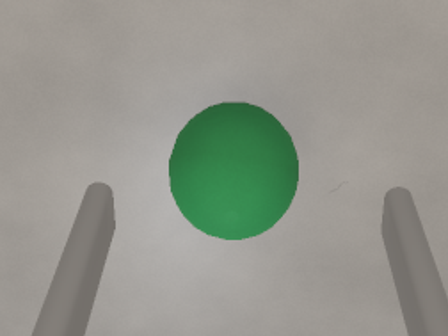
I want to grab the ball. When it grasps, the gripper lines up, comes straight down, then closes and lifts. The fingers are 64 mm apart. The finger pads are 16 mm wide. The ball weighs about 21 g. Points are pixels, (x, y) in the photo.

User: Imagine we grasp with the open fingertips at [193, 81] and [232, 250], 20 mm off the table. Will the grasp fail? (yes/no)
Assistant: no
